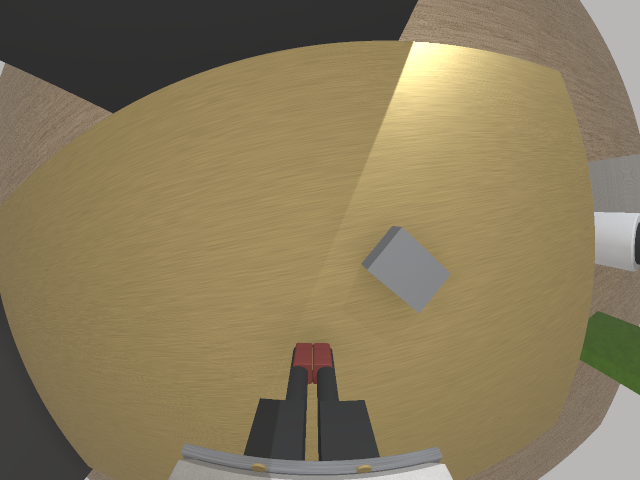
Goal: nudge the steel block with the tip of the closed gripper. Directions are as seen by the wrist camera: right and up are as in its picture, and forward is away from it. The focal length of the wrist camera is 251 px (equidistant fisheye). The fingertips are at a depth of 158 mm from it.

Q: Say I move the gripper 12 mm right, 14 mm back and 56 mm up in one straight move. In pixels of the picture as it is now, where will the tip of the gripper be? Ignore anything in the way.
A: (331, 275)

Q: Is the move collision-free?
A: Yes
